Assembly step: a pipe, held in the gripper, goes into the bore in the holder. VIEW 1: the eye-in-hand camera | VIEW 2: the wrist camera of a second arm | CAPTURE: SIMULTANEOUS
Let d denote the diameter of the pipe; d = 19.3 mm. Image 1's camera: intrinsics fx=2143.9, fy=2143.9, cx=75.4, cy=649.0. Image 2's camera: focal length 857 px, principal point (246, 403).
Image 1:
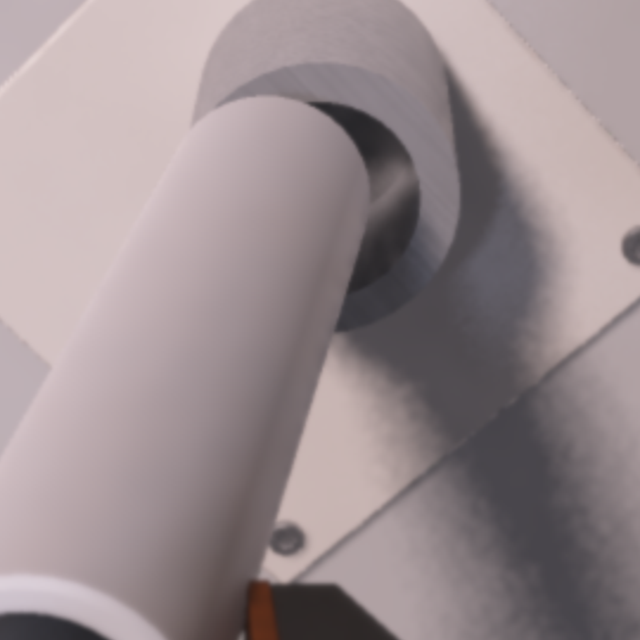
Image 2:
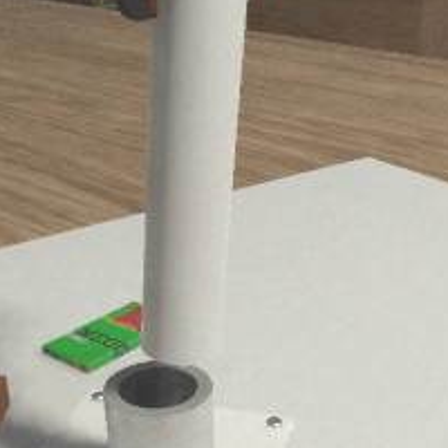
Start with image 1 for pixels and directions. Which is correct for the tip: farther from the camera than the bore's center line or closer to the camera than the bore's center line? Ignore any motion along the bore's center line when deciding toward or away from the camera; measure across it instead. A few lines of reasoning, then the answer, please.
Image 1: tip at (267, 197), bore at (317, 202)
Image 2: tip at (180, 348), bore at (158, 387)
Let g be the gap along the axis, d the offset away from image 1's camera, and s the offset to the right in image 1
s ≈ -4.8 mm
In image 1 it looks -0.4 mm out along the axis: 0.32 g + 0.95 d + 0.03 s = -0.4
In image 2 it looks 9.3 mm out along the axis: 0.86 g + 0.49 d - 0.18 s = 9.3
Solving: g = 12.3 mm, d = -4.4 mm
So: closer
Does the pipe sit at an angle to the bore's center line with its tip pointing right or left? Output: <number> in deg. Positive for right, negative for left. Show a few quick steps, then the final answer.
Tip at (267, 197)
50 mm back along its center line: (172, 418)
If it were straight, that would be at (243, 418)
The difference has a component of 71.1 px left
At about 13.43 px/mm, that's 71.1 / 13.43 = 5.3 mm
Its back end leans asin(5.3 / 50) = 6° that way, so its tip points right
So: 6
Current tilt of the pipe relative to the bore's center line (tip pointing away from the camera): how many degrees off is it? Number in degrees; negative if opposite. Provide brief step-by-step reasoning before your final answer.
Tip at (267, 197)
50 mm back along its center line: (172, 418)
If it were straight, that would be at (243, 418)
The difference has a component of 6.2 px farther from the camera
At about 12.26 px/mm, that's 6.2 / 12.26 = 0.5 mm
Its back end leans asin(0.5 / 50) = 1° that way, so its tip points closer to the camera
So: -1
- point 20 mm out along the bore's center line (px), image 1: (313, 274)
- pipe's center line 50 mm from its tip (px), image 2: (191, 142)
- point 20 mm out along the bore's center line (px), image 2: (153, 317)
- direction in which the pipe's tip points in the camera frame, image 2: [-0.09, 0.87, 0.48]
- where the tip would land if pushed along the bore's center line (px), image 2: (182, 390)
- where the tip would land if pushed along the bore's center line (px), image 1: (272, 155)
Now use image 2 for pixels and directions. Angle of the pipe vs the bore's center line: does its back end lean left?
no
